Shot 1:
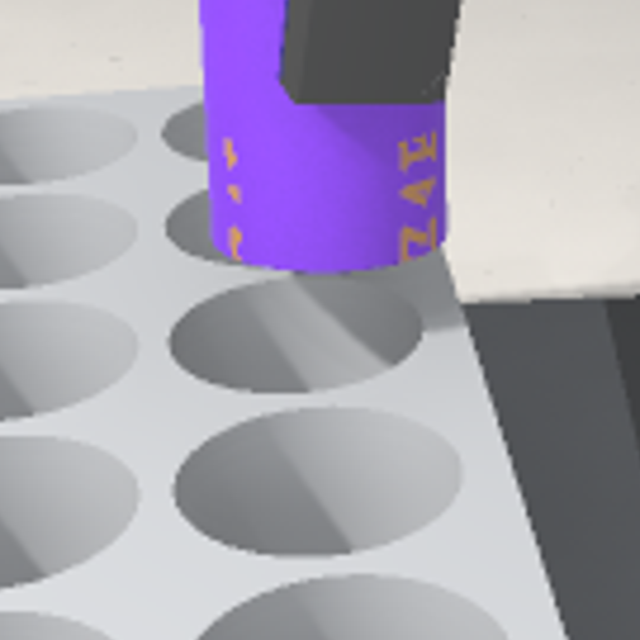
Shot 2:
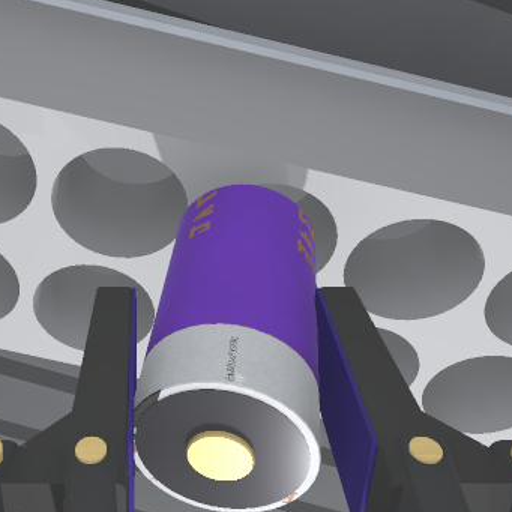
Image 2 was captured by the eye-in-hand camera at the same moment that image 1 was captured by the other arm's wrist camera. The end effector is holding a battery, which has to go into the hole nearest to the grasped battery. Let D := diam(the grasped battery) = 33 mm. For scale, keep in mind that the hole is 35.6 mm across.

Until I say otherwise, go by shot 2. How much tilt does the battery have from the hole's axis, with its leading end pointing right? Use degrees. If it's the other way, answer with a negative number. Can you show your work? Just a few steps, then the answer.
Leading end at (245, 241)
50 mm back along its center line: (226, 402)
If it were straight, that would be at (252, 416)
The difference has a component of 24.8 px left
At about 5.49 px/mm, that's 24.8 / 5.49 = 4.5 mm
Its rear end leans asin(4.5 / 50) = 5° that way, so its leading end points right
=> 5
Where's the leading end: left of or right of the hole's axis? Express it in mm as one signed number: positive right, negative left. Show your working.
Leading end at (245, 241), hole at (267, 239)
Gap along the axis ≈ 10.5 mm
Pushed straight in, it lands at (244, 214)
Its miss has a component of 21.6 px left
Scale that way ≈ 3.93 px/mm
Offset = 21.6 / 3.93 = 5.5 mm
=> -5.5
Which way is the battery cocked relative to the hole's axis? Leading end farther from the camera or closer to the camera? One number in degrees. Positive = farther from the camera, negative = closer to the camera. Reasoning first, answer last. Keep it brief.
Leading end at (245, 241)
50 mm back along its center line: (226, 402)
If it were straight, that would be at (252, 416)
The difference has a component of 13.1 px closer to the camera
At about 3.51 px/mm, that's 13.1 / 3.51 = 3.7 mm
Its rear end leans asin(3.7 / 50) = 4° that way, so its leading end points farther from the camera
=> 4
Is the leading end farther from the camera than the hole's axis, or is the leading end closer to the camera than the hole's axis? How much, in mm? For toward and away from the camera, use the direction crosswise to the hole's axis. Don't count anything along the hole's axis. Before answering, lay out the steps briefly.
Shot 2: leading end at (245, 241), hole at (267, 239)
Shot 1: leading end at (330, 236), hole at (296, 332)
Let g be the gap along the axis, d the offset away from shot 2's camera, and s the offset to the right in shot 2
s ≈ -5.5 mm
In shot 2 it looks 0.2 mm out along the axis: 0.64 g + 0.77 d + 0.02 s = 0.2
In shot 1 it looks 13.1 mm out along the axis: 0.89 g - 0.17 d - 0.42 s = 13.1
Solving: g = 10.5 mm, d = -8.3 mm
=> 8.3 mm closer
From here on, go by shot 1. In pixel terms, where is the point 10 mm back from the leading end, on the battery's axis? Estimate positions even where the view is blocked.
(327, 167)
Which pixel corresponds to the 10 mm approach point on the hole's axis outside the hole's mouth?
(291, 267)
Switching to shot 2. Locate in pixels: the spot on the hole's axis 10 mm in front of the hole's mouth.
(269, 265)
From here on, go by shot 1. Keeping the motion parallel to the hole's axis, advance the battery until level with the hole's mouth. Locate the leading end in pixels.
(334, 303)
